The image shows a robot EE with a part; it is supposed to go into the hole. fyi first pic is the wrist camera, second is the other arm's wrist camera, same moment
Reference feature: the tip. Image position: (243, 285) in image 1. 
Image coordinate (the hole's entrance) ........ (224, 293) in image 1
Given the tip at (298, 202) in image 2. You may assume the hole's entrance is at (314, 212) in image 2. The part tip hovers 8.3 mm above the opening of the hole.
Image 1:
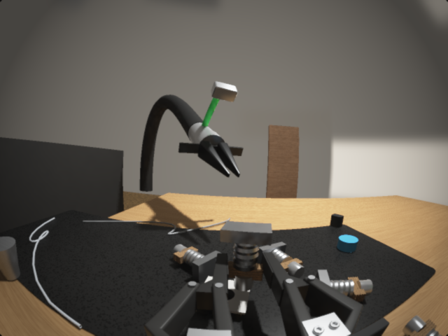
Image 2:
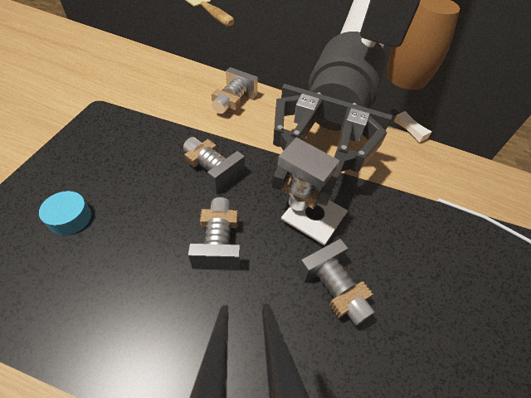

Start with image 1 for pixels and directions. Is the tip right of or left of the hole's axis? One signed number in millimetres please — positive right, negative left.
15.3

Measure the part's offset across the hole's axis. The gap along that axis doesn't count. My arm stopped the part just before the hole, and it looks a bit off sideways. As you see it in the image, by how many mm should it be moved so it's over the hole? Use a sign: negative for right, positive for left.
+15.3 mm

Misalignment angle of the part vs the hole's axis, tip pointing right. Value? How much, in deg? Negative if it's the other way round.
1

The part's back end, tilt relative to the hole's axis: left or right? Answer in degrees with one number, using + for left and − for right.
1

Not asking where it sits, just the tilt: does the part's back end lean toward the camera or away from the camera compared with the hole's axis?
away

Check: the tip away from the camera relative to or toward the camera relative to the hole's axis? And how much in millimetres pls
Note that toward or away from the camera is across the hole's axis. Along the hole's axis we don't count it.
away, 3.7 mm

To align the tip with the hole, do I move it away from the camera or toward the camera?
toward
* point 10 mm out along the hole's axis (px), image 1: (225, 285)
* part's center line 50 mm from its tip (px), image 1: (247, 234)
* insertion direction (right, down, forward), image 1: [-0.04, 1.00, 0.02]
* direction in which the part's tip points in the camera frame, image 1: [-0.02, 1.00, -0.02]
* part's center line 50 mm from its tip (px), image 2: (307, 164)
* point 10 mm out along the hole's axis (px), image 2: (317, 205)
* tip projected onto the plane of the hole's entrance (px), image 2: (297, 208)
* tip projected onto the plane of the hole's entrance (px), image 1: (242, 292)
